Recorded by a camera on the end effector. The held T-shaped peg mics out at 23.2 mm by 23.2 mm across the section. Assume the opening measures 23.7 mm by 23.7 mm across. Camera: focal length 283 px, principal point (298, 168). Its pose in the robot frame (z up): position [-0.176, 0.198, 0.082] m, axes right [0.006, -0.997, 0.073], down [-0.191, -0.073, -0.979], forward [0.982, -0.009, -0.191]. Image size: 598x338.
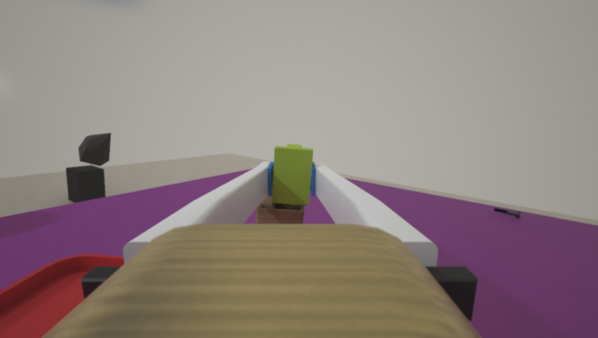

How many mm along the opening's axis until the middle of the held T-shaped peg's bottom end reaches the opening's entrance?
3 mm

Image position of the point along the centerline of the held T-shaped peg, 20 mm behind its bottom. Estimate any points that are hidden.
(292, 169)

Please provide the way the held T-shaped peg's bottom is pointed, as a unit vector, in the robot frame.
[0.00, 0.00, -1.00]

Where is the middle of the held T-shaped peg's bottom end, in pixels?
(290, 199)

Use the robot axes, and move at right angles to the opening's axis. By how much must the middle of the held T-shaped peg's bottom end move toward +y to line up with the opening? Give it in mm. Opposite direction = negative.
6

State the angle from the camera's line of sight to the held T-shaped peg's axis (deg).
73

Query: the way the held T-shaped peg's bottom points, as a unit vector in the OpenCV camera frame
[-0.07, 0.98, 0.19]

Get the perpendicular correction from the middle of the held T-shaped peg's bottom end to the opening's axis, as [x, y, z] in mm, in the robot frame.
[-0.8, 5.7, 0.0]

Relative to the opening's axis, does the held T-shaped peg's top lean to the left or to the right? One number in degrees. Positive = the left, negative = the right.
0

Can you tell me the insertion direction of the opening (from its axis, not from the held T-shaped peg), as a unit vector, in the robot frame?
[0.00, 0.00, -1.00]

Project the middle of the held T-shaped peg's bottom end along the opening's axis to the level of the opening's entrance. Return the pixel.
(290, 203)

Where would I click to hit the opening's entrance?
(281, 202)
